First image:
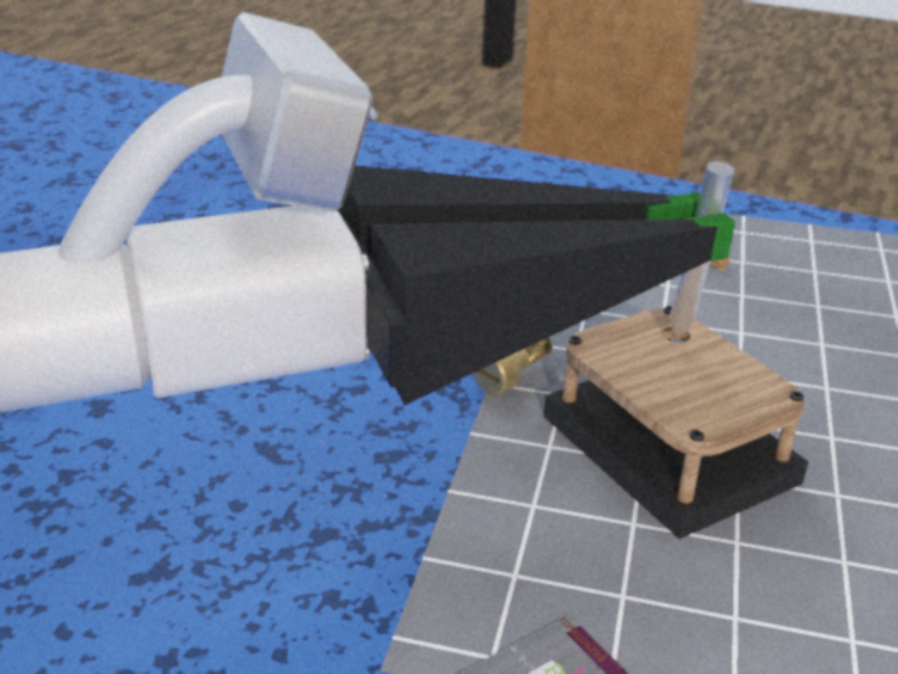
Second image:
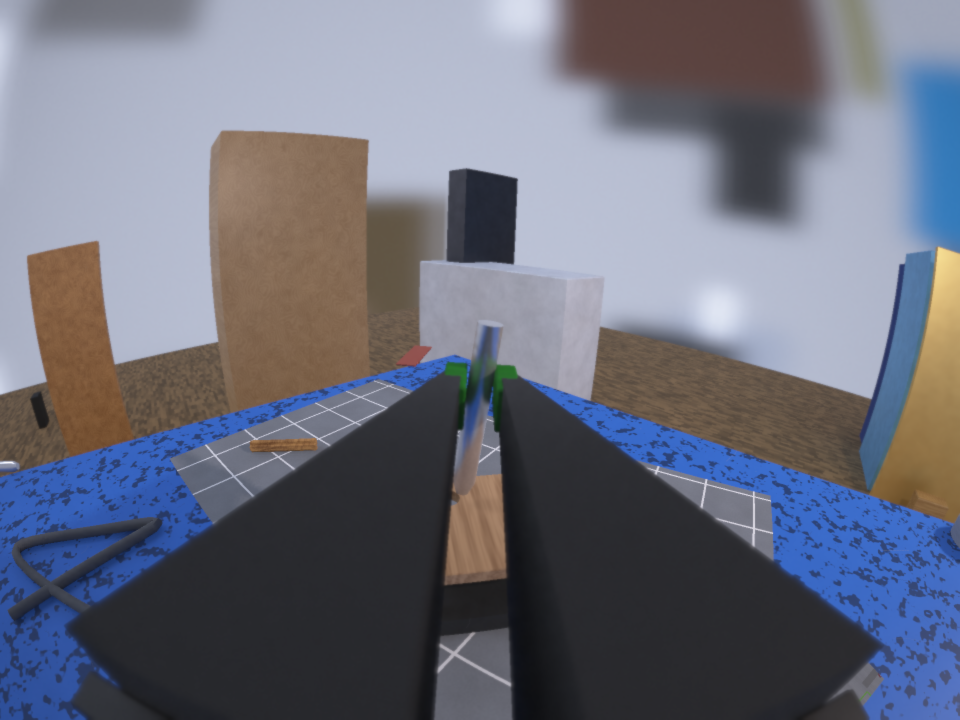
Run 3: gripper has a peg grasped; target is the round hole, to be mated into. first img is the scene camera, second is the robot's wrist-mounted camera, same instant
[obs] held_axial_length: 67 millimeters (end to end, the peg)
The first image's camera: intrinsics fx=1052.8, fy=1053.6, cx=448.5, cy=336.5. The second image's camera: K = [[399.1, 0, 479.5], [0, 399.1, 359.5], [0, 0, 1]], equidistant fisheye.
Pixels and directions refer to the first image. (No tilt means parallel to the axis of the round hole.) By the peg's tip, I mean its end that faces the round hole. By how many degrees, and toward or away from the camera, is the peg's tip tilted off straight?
5.7 degrees, away from the camera.
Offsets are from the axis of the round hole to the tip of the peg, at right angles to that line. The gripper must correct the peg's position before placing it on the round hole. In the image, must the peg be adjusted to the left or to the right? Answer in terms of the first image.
To the left
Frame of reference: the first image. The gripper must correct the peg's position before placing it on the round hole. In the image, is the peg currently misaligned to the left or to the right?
To the right
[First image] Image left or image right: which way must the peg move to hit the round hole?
Image left
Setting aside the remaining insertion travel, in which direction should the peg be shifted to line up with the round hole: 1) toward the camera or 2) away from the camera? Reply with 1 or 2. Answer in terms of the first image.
2
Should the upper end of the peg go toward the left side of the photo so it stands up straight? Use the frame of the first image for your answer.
Yes
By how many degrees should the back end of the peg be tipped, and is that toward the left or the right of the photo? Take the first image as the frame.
4.0°, toward the left.
